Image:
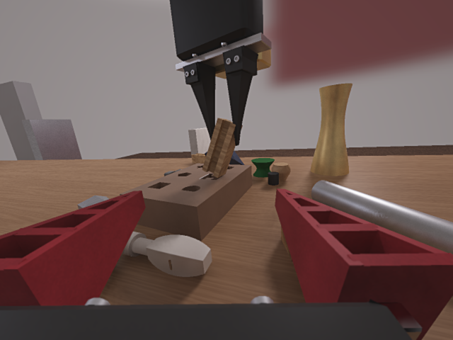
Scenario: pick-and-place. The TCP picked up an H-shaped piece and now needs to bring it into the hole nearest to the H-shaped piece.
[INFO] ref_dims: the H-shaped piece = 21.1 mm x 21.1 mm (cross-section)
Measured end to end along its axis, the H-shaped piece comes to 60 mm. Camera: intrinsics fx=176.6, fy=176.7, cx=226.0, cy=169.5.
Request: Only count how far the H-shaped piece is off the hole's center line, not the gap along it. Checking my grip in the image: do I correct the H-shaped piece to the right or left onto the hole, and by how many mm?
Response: Left, 2.5 mm

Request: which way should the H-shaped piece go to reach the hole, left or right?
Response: left

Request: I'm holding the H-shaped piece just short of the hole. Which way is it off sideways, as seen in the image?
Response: Right.

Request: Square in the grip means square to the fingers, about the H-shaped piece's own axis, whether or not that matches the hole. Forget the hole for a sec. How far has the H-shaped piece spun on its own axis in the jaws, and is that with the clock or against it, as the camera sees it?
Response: 11 degrees against the clock

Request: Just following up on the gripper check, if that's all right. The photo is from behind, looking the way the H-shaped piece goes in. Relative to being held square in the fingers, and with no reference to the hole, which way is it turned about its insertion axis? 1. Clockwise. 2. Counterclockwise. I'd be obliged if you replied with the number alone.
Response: 2

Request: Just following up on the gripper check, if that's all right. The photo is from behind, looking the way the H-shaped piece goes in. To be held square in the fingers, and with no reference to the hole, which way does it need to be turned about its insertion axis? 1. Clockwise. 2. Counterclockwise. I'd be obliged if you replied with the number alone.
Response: 1

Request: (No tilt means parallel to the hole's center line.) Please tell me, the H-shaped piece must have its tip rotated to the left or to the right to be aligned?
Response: To the right.

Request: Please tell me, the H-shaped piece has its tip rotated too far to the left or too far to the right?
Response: Too far to the left.

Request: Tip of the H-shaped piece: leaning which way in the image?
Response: Left

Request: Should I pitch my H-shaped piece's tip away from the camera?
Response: No.

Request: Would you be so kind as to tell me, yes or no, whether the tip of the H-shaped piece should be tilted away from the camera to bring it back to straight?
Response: No

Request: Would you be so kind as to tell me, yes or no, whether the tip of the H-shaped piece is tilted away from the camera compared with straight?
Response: Yes
